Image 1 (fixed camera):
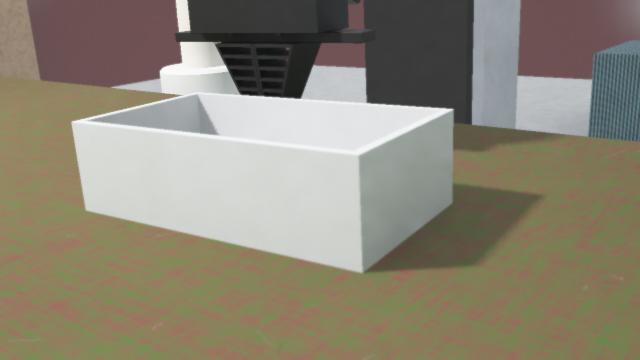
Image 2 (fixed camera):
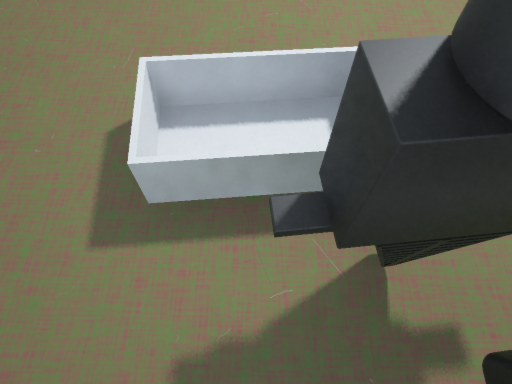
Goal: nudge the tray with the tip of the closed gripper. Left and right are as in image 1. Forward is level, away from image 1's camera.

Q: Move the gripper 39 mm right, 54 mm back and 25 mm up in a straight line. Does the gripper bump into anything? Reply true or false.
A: false
